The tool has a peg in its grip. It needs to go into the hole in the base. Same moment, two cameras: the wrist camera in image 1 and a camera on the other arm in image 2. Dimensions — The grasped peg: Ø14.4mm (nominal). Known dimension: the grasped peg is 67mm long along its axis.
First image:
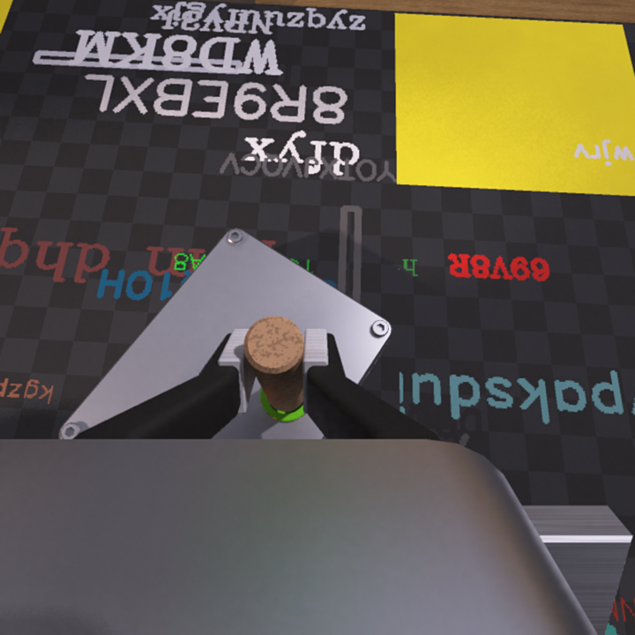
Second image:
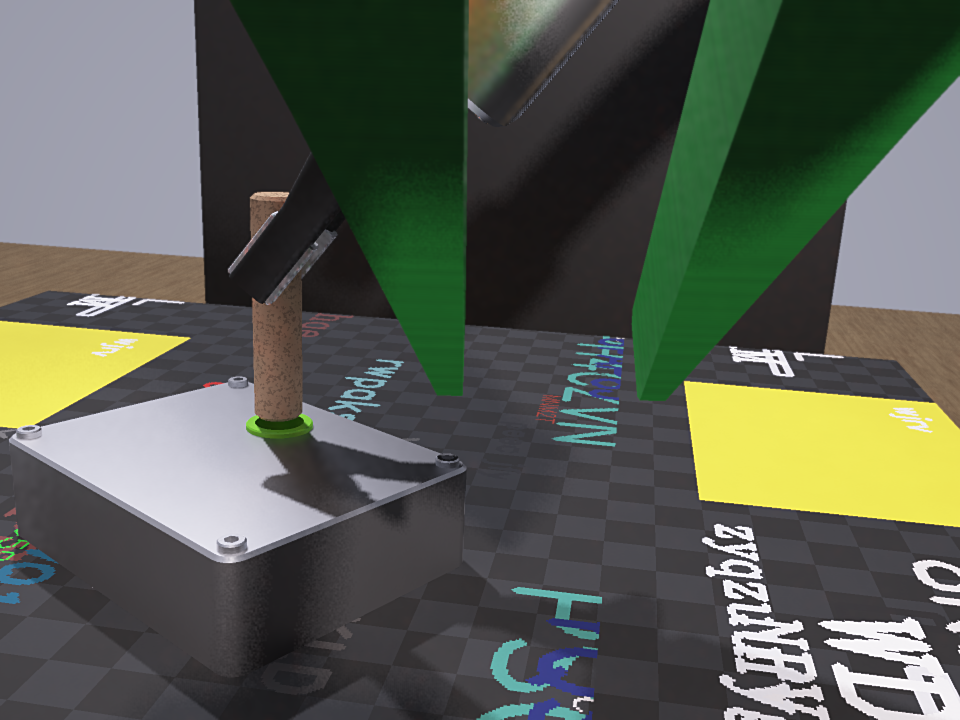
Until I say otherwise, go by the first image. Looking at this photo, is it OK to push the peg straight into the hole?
Yes. It's lined up and straight, so slide it straight in.
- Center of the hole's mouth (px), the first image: (286, 394)
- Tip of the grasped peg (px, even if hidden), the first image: (286, 392)
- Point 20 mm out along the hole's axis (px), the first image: (283, 383)
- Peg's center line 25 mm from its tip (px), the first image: (282, 379)
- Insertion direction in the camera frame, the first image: [-0.02, 0.33, 0.94]
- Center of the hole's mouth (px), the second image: (279, 421)
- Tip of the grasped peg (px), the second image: (278, 414)
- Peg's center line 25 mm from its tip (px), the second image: (277, 336)
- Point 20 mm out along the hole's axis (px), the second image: (278, 359)
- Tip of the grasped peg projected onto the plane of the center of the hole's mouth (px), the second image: (278, 421)
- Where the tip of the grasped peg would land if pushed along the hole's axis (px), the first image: (286, 393)

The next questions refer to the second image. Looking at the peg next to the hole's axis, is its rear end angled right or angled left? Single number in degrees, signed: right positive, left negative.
0
